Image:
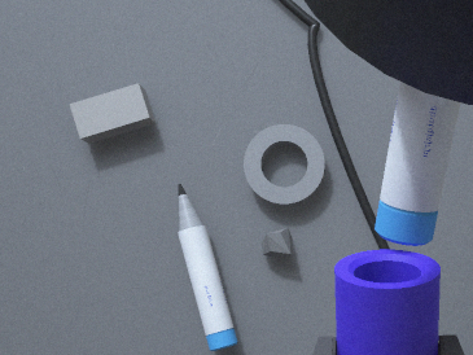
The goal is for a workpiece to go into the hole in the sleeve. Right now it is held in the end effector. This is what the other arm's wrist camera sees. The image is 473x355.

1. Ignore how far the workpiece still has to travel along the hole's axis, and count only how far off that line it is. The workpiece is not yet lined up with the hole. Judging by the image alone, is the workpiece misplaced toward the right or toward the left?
Toward the right
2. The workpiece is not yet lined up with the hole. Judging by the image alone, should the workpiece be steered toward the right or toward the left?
Toward the left
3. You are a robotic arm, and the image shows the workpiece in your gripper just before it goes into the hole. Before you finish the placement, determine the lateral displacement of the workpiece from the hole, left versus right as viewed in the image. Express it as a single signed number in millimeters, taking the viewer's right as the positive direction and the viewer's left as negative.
+4 mm
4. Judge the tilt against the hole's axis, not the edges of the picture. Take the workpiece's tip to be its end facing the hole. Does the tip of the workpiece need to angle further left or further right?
Further right
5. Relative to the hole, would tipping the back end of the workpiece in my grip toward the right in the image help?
No
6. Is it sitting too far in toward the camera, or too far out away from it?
Too far out away from it
